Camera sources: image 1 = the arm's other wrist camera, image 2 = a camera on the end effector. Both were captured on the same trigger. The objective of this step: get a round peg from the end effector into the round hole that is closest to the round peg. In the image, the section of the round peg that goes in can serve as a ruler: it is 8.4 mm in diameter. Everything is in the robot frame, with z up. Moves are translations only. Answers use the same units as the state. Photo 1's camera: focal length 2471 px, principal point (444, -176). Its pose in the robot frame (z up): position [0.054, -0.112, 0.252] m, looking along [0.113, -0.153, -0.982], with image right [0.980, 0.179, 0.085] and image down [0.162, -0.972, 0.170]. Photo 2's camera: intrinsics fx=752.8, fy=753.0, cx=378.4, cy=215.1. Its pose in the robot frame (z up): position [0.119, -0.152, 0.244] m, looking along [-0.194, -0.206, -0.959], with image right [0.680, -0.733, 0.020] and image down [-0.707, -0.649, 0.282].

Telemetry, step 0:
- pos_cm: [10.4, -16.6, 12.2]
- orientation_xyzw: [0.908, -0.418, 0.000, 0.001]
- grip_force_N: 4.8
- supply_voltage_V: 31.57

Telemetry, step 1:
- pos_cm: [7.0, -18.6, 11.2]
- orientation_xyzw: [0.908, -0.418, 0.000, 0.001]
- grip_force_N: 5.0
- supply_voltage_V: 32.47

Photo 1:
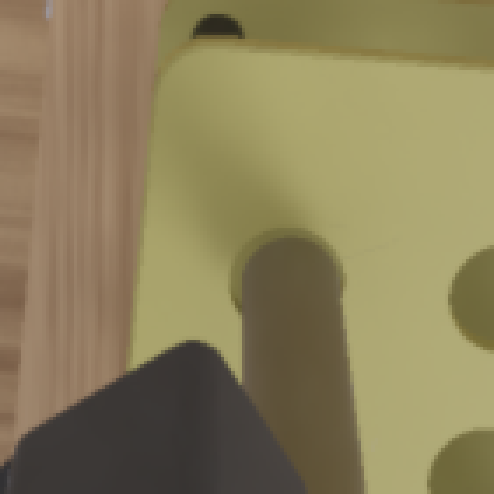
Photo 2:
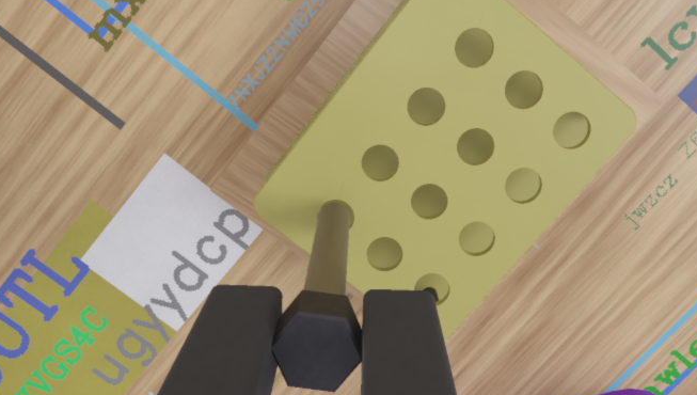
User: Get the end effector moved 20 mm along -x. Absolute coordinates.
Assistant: [5.0, -18.6, 11.2]
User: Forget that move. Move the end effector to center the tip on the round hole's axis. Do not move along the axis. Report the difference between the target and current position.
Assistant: [0.0, -0.1, 0.0]
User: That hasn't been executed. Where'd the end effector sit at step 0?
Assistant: [10.4, -16.6, 12.2]
